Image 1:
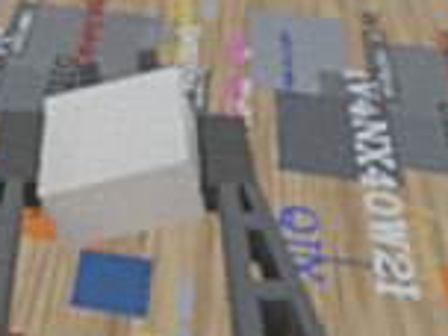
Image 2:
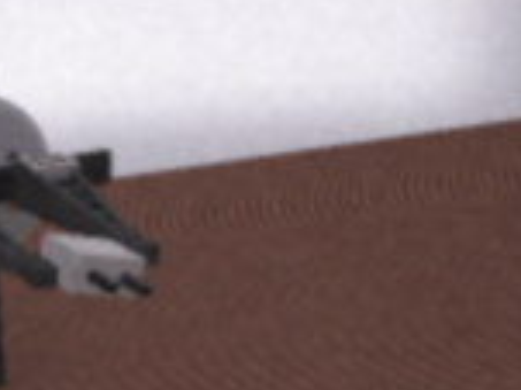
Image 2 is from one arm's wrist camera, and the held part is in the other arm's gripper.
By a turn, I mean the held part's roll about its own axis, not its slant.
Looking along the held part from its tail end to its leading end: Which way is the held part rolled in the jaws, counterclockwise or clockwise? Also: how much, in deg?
Counterclockwise, 17.0 degrees

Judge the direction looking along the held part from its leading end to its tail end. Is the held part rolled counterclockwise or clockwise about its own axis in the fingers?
Clockwise

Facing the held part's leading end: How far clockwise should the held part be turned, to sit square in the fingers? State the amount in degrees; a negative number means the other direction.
-17.0

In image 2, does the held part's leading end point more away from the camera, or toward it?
Toward
